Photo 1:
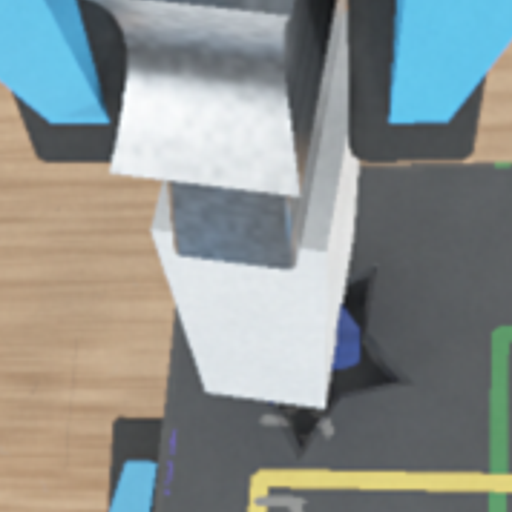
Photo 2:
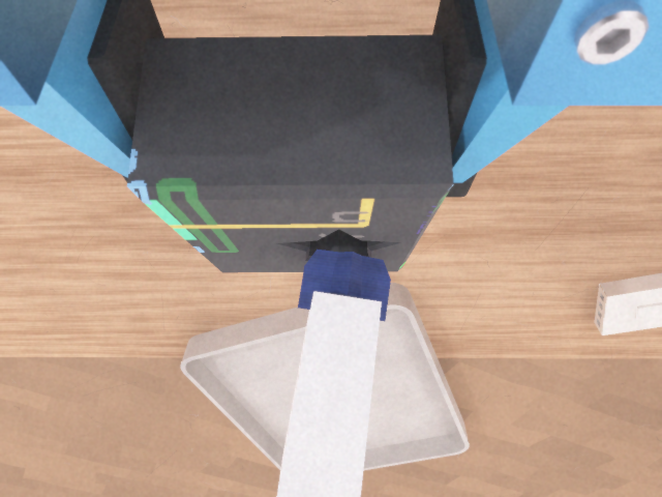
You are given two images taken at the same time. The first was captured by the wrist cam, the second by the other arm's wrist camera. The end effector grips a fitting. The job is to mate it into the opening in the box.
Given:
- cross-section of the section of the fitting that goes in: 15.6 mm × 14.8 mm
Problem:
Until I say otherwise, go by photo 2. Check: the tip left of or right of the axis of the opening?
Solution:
right

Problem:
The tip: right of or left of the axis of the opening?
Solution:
right

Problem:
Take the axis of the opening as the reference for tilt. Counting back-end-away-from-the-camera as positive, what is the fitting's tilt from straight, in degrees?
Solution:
7 degrees

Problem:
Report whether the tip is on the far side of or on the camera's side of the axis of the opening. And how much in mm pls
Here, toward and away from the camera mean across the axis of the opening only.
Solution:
0 mm

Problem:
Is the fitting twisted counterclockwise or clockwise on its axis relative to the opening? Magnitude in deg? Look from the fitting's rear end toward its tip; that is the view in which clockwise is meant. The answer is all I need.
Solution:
clockwise, 5°

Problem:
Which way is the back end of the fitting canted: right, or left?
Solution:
It's canted left.

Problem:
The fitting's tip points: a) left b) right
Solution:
b
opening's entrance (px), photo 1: (306, 349)
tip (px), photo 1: (285, 343)
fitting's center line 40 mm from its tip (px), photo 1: (264, 112)
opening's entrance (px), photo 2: (338, 248)
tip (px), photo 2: (349, 255)
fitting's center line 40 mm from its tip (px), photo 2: (315, 484)
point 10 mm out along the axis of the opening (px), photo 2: (339, 302)
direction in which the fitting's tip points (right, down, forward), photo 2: [0.15, -0.98, 0.14]
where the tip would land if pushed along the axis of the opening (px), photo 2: (349, 248)
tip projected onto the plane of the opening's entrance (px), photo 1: (288, 347)

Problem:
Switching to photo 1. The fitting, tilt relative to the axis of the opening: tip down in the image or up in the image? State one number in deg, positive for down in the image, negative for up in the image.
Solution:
7
